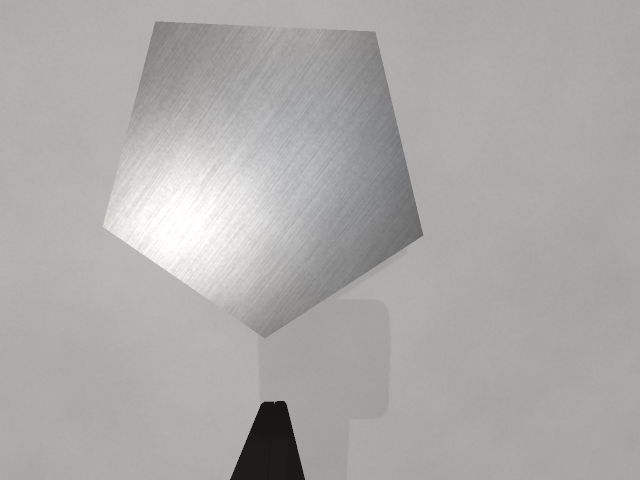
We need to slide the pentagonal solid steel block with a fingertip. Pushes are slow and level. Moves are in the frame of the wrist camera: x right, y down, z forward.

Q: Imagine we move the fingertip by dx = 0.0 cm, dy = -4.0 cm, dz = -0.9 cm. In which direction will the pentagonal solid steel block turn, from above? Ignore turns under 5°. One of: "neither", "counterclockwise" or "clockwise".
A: neither
